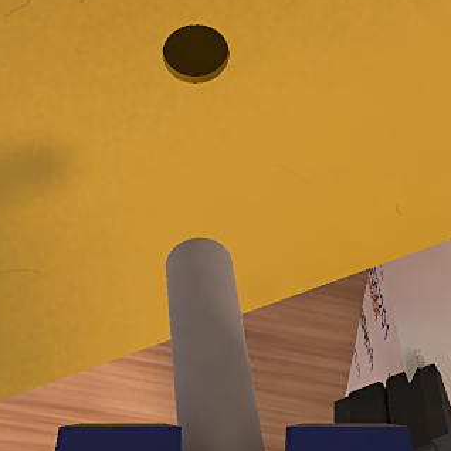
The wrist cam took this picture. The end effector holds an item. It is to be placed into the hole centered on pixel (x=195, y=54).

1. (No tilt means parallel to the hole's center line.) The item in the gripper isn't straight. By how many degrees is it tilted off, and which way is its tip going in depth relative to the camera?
8°, tip away from the camera

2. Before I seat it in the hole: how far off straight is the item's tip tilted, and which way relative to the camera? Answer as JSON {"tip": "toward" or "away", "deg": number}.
{"tip": "away", "deg": 8}

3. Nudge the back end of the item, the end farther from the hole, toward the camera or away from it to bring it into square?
Away from it

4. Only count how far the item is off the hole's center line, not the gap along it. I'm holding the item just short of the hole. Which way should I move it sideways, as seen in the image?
Right.

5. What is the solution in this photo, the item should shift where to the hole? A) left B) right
B

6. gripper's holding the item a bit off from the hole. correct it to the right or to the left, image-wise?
to the right

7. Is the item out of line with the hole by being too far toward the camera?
No

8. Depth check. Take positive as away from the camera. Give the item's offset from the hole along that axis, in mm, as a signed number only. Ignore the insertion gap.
+10

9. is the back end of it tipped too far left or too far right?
right
